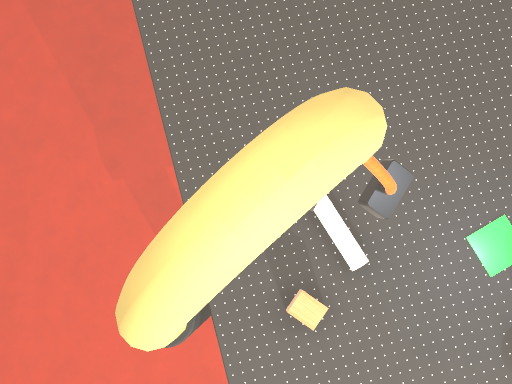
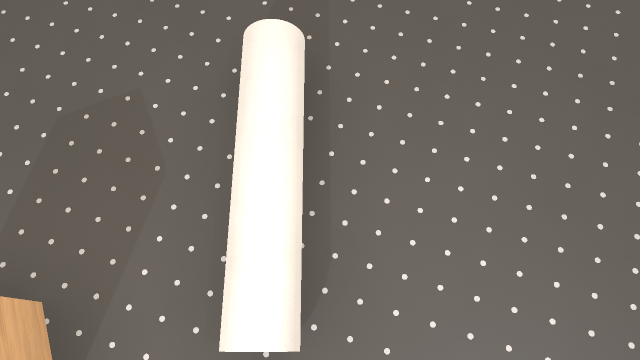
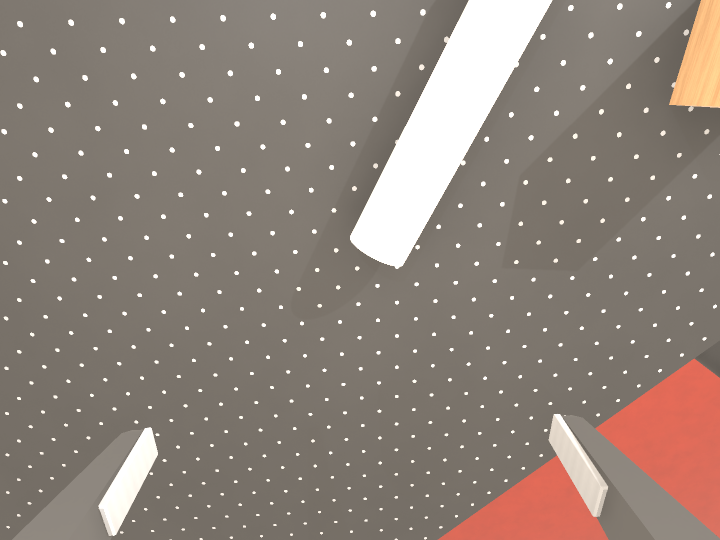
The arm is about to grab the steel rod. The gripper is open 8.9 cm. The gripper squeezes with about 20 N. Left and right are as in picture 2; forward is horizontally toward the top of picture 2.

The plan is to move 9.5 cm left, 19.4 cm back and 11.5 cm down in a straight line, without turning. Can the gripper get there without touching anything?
No.
